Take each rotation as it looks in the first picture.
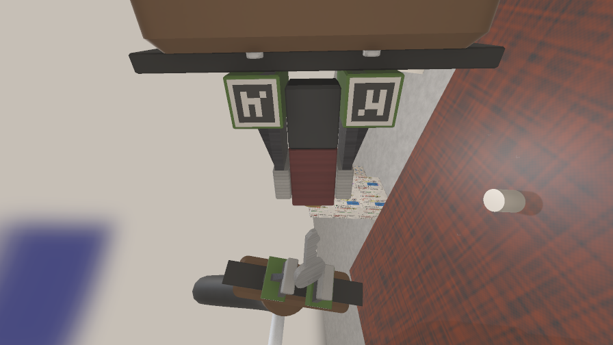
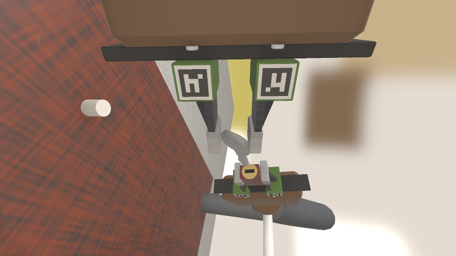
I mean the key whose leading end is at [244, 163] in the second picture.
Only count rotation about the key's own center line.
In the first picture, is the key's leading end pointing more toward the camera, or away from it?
toward
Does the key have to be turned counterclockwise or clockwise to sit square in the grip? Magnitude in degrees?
clockwise, 32°
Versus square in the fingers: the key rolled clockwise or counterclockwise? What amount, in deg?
counterclockwise, 32°
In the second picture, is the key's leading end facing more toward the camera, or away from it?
away
